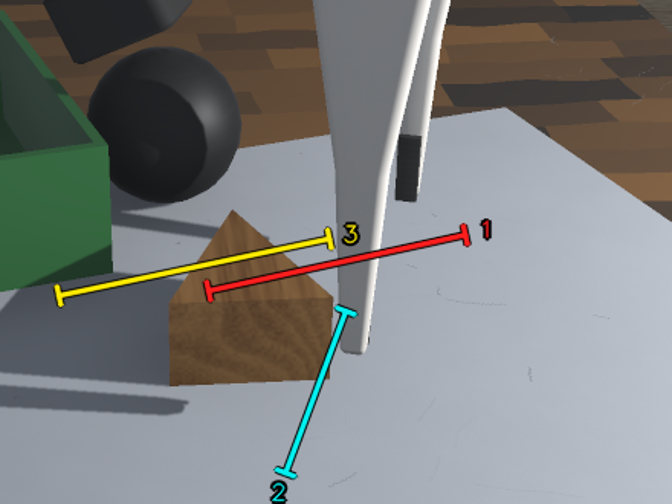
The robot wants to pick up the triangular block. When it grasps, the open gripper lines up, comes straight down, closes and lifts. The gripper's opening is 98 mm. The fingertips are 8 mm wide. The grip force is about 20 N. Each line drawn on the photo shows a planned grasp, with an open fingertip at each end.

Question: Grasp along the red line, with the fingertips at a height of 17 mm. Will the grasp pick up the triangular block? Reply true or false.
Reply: false
